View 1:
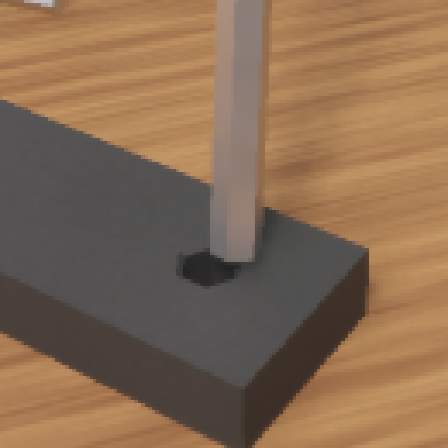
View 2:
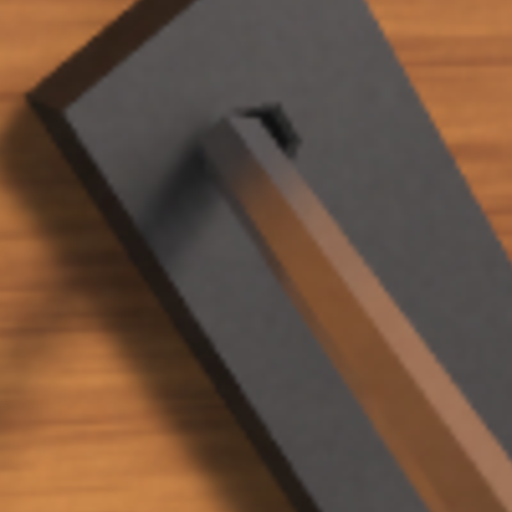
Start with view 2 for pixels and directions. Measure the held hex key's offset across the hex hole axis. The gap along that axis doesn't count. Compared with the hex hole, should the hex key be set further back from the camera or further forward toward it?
Further back

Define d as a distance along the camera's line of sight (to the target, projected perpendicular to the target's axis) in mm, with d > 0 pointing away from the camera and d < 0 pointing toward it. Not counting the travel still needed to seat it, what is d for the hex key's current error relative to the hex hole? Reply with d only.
-2.3

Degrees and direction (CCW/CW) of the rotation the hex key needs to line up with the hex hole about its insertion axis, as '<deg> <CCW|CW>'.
16 CCW

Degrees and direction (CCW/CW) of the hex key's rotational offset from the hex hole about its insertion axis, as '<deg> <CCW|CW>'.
16 CW

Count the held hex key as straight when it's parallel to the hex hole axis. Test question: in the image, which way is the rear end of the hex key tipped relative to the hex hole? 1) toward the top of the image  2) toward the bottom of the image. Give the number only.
2

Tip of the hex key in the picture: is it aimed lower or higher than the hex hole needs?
higher

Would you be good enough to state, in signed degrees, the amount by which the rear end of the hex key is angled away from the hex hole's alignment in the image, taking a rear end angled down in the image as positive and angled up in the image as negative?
+14°

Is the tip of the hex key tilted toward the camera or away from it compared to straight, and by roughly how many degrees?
Away from the camera, 3°

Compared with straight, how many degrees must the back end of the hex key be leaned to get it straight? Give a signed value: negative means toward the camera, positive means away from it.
+3°

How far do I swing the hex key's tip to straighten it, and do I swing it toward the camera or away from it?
3°, toward the camera
